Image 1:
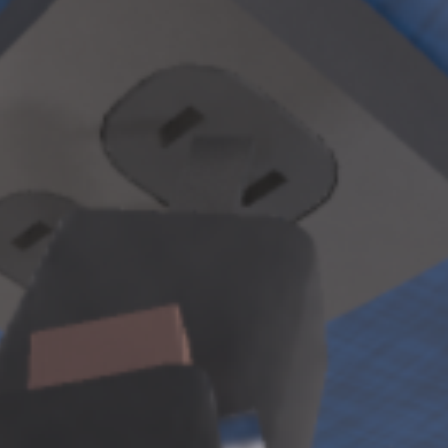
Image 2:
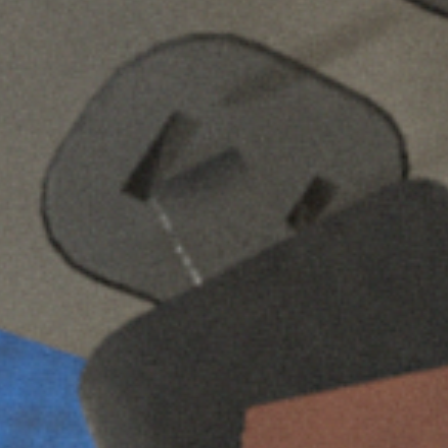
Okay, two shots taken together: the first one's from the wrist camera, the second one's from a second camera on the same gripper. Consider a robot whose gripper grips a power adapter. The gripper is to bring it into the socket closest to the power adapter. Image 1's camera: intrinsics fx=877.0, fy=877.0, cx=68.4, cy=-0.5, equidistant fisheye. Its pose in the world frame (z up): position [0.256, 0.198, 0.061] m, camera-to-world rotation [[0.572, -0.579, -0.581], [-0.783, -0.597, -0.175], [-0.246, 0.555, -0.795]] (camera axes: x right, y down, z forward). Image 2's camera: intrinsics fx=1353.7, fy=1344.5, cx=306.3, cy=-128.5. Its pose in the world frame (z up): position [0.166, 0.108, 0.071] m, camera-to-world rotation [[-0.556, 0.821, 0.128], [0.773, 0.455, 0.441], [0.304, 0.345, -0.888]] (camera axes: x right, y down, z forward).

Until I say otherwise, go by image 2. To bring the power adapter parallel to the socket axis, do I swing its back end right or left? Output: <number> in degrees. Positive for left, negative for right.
5.1
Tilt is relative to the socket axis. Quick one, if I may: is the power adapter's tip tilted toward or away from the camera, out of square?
Toward
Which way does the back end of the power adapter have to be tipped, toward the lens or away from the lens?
Toward the lens
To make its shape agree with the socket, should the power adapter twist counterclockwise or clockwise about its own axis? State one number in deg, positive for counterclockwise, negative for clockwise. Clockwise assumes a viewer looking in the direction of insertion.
37.9
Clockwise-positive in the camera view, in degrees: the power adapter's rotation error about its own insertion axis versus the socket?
37.9°
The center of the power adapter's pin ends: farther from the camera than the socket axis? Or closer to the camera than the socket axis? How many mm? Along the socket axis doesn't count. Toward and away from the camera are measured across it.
farther, 0.2 mm
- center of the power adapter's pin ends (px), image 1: (234, 185)
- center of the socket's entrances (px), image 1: (219, 159)
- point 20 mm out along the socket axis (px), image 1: (192, 303)
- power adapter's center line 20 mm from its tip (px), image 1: (188, 333)
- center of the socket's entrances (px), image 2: (233, 189)
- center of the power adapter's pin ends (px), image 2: (220, 240)
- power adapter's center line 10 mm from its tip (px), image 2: (275, 332)
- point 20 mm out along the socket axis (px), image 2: (320, 376)
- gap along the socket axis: 4.4 mm
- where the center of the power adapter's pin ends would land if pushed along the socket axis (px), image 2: (205, 204)
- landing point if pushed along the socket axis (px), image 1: (238, 156)
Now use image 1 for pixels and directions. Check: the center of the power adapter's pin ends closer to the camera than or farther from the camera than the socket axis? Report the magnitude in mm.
closer, 0.9 mm
